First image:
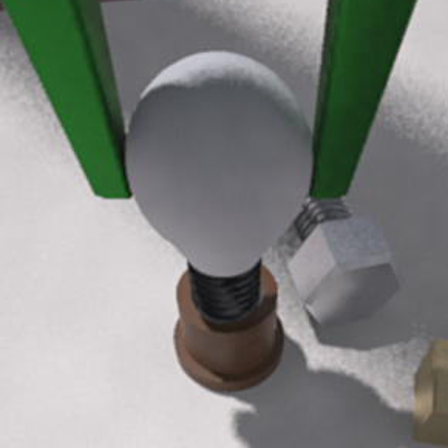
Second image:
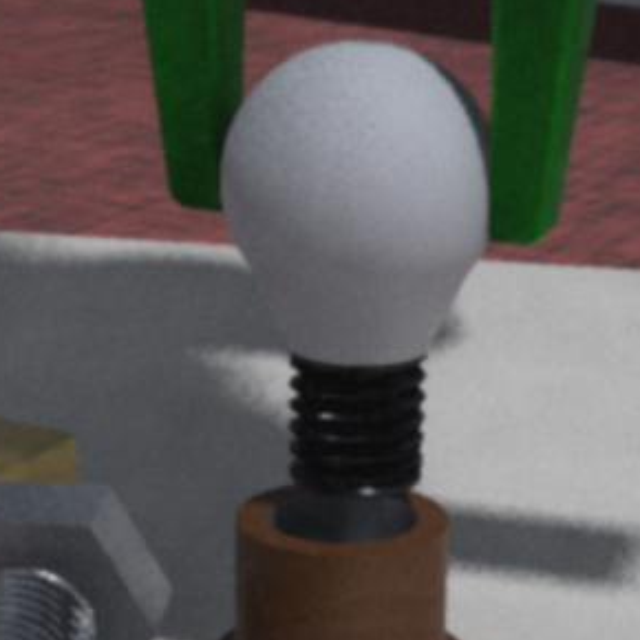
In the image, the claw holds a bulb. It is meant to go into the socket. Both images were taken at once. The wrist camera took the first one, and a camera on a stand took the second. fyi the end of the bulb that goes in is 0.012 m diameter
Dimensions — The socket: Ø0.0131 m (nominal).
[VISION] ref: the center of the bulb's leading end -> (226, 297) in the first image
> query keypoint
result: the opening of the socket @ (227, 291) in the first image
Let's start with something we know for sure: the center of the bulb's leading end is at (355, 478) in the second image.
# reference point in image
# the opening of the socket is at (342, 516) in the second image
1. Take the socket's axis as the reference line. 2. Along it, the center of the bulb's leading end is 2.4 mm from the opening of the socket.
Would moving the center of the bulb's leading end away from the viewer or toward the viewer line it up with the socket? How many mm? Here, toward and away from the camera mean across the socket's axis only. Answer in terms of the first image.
away, 3.3 mm
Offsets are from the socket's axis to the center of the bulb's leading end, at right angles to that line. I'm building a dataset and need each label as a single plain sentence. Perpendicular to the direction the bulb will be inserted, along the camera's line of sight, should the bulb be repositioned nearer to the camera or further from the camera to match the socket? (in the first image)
It should be repositioned further from the camera.
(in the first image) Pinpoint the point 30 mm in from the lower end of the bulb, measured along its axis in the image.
(218, 137)
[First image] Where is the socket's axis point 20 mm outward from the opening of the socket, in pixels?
(222, 199)
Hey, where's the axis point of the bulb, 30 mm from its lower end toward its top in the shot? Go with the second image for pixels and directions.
(362, 137)
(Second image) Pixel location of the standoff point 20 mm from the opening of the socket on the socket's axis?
(346, 293)
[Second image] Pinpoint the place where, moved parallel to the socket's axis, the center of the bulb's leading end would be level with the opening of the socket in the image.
(355, 504)
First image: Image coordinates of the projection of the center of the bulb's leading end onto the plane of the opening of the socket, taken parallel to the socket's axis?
(226, 306)
